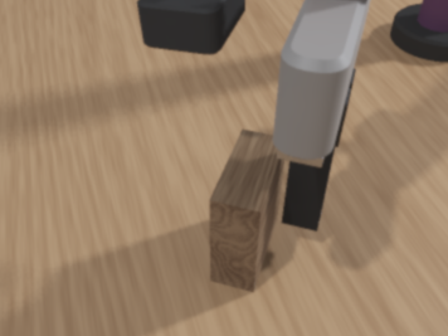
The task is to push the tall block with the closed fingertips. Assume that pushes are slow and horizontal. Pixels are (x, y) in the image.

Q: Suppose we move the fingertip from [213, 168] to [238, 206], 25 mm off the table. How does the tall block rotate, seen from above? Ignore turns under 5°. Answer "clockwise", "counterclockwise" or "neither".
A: clockwise
